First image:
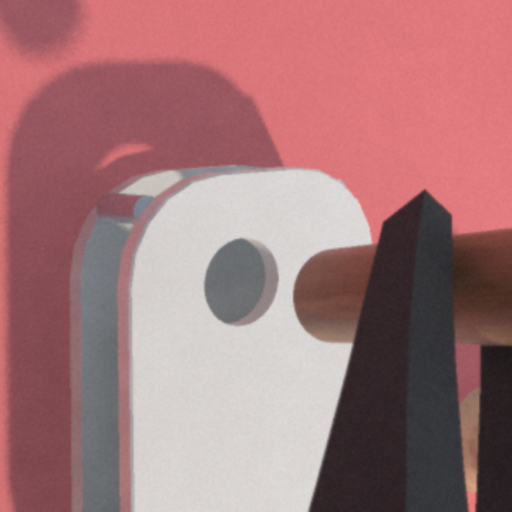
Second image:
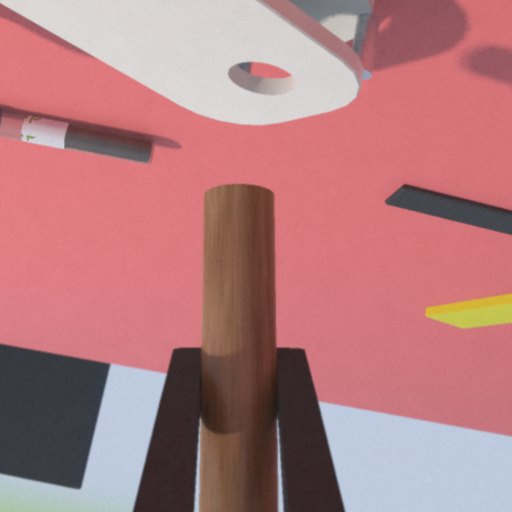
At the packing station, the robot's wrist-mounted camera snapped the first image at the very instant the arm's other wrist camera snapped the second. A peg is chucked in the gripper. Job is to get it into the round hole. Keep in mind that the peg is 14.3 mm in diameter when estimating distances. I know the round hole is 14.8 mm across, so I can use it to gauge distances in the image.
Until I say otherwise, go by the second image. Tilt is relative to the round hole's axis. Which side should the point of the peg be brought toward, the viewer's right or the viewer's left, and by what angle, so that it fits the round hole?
The viewer's right, 11°
